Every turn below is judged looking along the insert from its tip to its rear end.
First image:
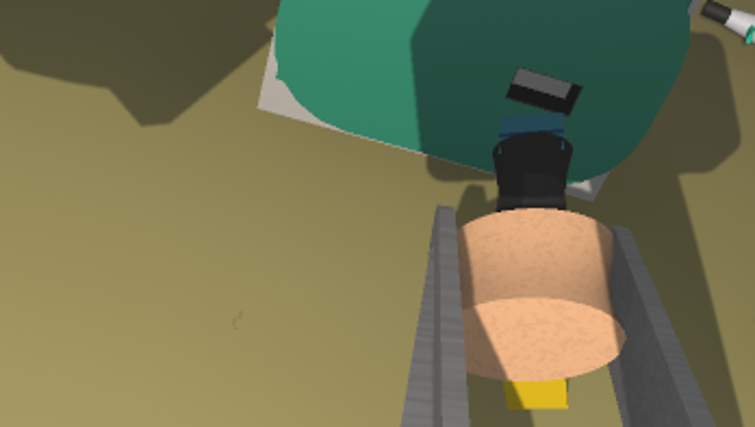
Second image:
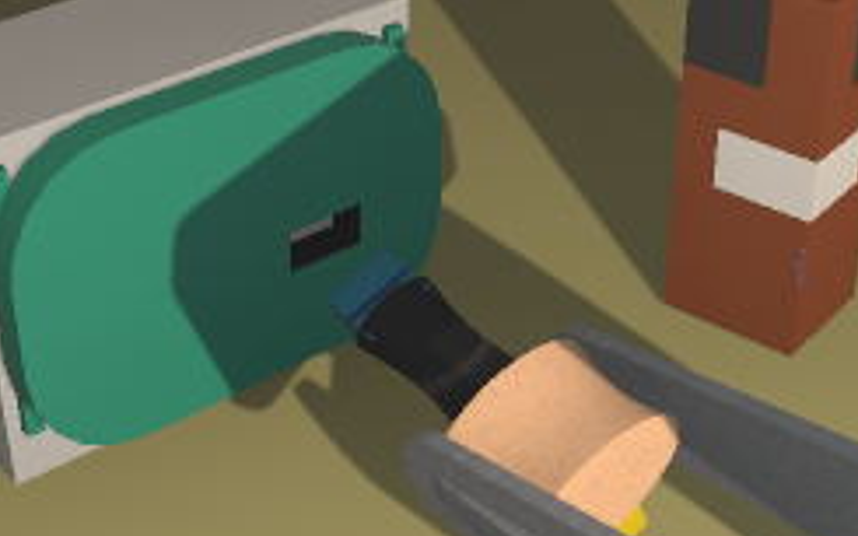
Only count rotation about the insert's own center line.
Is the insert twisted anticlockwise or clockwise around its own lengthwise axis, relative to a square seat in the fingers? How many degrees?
clockwise, 16.8 degrees
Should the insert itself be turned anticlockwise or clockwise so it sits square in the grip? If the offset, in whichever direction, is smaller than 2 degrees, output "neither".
anticlockwise
